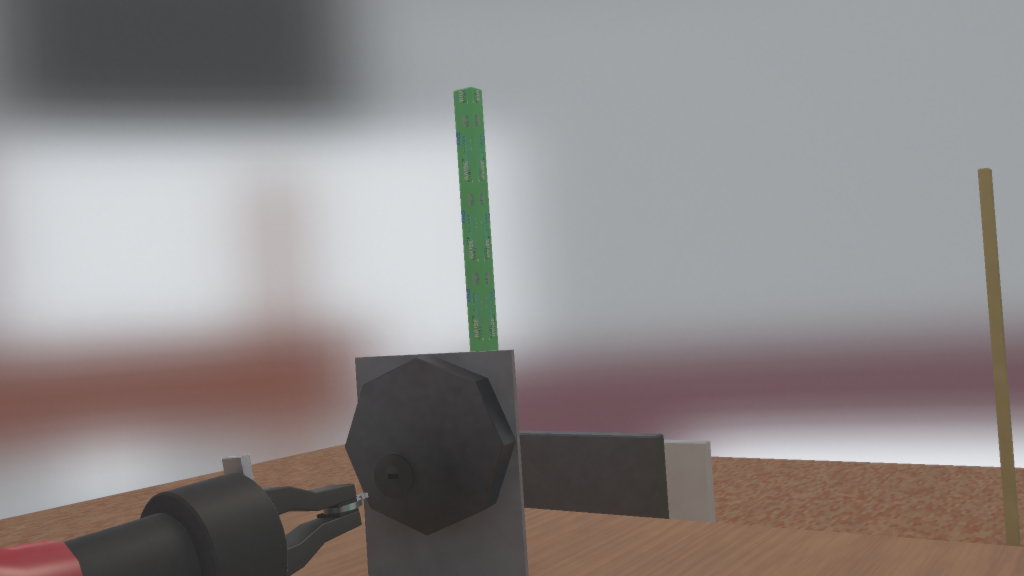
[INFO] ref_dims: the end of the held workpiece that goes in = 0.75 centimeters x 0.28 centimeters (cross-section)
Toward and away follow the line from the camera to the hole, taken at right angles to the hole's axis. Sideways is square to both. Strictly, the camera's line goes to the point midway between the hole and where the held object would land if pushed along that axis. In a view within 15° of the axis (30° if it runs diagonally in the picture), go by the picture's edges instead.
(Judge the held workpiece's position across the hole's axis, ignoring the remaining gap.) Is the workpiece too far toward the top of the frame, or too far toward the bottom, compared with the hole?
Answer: Too far toward the bottom
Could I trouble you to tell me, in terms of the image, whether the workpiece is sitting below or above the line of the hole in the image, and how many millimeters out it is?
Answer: Below, 4.4 mm
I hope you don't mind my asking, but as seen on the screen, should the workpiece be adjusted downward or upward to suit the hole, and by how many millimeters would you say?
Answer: Upward, 4.4 mm
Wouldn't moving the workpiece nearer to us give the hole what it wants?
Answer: Yes
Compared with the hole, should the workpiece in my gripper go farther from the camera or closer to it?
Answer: It should go closer to the camera.
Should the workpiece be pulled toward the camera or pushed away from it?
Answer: pulled
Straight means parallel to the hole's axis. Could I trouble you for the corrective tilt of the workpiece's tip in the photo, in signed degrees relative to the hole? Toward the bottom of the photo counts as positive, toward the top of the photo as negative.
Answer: +2°
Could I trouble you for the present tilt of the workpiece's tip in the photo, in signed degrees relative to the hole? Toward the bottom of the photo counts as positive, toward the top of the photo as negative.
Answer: -2°
